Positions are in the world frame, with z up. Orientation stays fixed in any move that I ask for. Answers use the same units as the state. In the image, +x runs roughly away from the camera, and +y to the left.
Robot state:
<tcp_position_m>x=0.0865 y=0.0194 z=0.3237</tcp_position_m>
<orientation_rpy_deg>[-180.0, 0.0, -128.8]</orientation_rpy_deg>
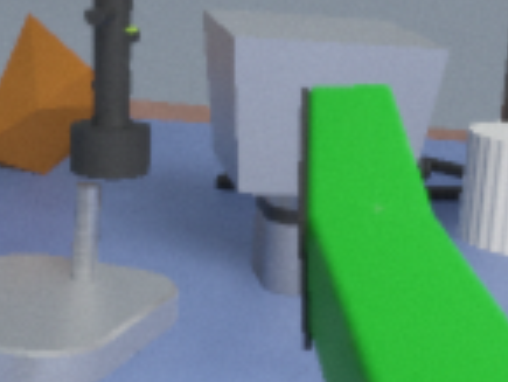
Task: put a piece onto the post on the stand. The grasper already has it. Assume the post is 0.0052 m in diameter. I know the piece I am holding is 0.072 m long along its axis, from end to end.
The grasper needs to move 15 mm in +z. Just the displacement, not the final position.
x=0.0000 y=0.0000 z=0.0150
